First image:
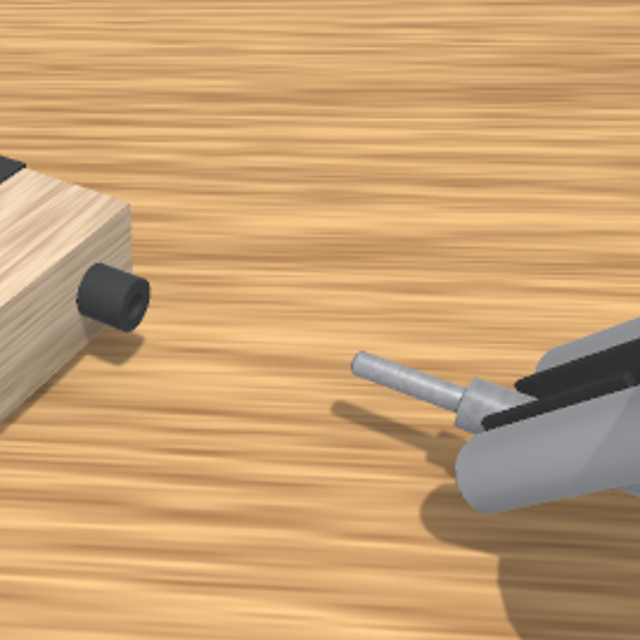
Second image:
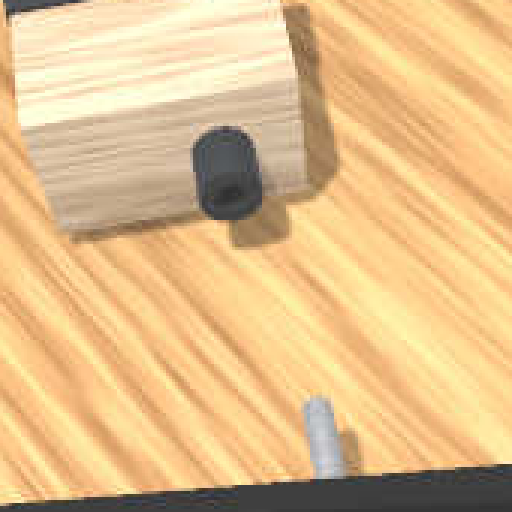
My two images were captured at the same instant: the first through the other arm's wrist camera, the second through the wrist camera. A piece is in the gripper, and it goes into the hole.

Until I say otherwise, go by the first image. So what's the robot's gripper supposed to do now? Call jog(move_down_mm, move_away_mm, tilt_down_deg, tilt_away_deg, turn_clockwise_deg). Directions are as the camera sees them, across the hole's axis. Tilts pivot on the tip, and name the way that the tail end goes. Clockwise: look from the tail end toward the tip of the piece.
jog(3.8, -4.6, 0, 0, 0)
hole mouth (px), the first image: (135, 305)
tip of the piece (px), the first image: (354, 361)
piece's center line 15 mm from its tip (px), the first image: (446, 395)
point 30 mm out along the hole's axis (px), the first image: (294, 365)
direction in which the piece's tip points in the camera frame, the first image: [-0.82, -0.38, 0.43]
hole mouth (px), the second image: (231, 197)
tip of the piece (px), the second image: (316, 402)
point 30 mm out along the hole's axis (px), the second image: (262, 364)
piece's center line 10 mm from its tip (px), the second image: (329, 467)
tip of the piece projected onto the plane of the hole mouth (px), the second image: (272, 190)
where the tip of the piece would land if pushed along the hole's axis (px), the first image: (154, 288)
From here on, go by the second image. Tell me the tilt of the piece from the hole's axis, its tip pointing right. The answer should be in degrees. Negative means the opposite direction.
0
